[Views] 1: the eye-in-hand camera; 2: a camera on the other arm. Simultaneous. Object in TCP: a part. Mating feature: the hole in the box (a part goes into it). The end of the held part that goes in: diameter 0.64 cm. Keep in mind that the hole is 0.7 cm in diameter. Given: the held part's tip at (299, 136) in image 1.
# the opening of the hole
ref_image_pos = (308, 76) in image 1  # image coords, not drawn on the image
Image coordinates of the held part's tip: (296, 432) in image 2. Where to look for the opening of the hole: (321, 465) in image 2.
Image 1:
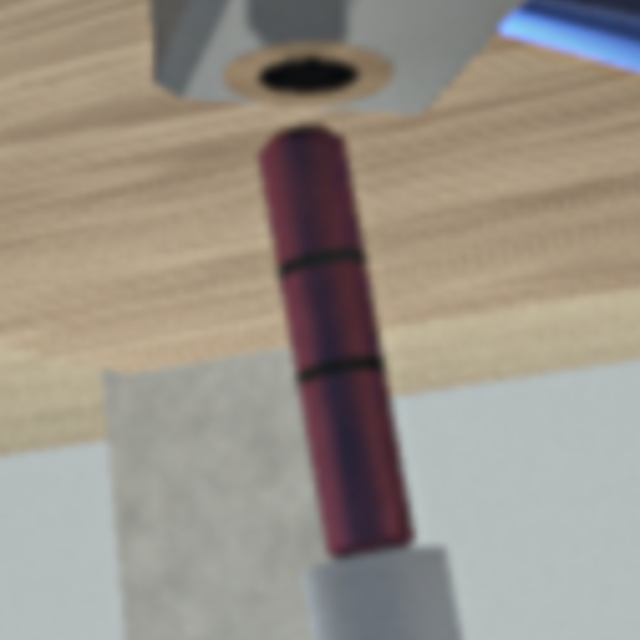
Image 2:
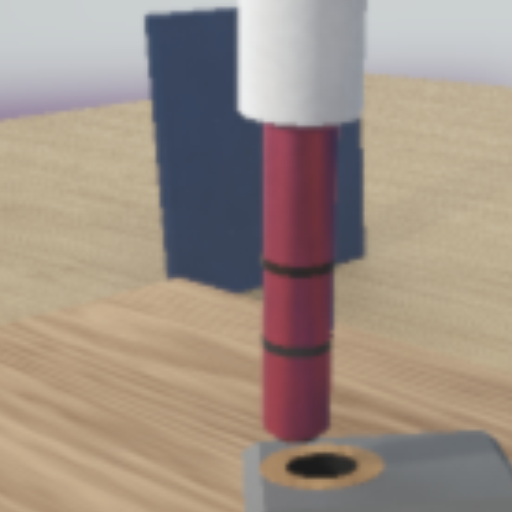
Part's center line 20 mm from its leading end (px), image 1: (348, 417)
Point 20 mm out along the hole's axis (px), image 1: (318, 365)
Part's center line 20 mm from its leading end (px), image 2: (299, 227)
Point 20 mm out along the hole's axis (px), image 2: (316, 257)
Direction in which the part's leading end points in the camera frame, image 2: [-0.04, 0.90, 0.43]
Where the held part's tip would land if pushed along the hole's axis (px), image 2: (297, 466)
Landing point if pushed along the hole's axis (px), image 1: (297, 88)

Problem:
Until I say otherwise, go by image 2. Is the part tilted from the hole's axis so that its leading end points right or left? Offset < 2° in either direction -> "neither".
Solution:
Left

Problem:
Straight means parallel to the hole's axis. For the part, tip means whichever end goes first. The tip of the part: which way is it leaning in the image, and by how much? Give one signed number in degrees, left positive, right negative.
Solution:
3°

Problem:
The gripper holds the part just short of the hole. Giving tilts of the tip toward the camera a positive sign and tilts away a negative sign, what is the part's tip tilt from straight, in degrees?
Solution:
-8°

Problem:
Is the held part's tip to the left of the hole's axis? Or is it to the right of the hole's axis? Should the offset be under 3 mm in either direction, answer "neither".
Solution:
neither

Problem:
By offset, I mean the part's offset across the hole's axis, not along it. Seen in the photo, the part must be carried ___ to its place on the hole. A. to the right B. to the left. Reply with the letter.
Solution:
A
